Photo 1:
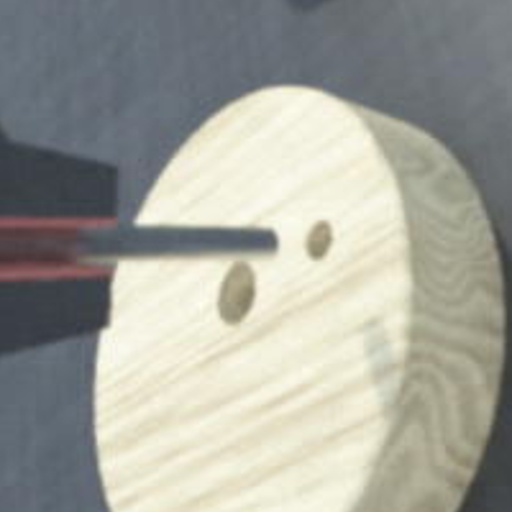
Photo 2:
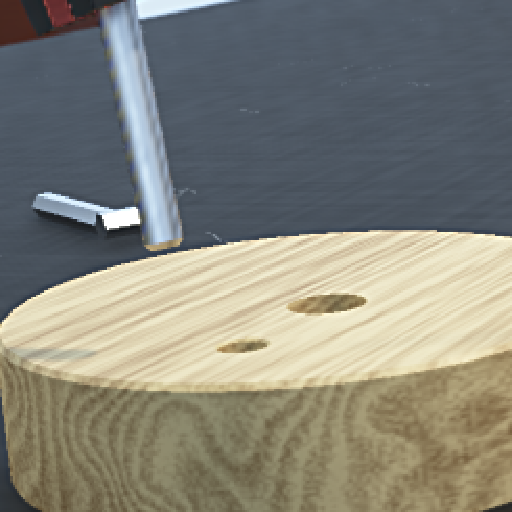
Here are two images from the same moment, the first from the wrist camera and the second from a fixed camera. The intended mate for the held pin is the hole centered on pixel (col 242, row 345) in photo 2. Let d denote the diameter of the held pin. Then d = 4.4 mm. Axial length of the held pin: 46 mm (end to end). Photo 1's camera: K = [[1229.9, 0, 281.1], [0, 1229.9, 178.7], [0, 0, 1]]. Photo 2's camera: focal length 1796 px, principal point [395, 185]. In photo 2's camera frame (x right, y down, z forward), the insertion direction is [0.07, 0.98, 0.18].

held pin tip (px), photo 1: [273, 243]
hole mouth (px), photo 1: [317, 239]
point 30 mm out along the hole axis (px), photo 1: [126, 187]
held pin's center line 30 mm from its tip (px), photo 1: [52, 242]

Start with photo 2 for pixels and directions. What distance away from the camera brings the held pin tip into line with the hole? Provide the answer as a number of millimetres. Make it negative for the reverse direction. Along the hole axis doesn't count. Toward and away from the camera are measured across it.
1

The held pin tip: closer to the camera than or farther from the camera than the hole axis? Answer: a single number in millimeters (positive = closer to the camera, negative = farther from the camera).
1

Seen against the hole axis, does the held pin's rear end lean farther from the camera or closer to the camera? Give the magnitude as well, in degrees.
farther, 10°
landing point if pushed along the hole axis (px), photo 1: [345, 263]
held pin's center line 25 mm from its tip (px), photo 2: [119, 23]
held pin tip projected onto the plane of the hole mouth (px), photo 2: [175, 353]
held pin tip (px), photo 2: [165, 248]
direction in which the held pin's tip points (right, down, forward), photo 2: [0.20, 0.98, 0.01]

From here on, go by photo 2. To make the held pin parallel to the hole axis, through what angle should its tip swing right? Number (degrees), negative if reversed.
-6
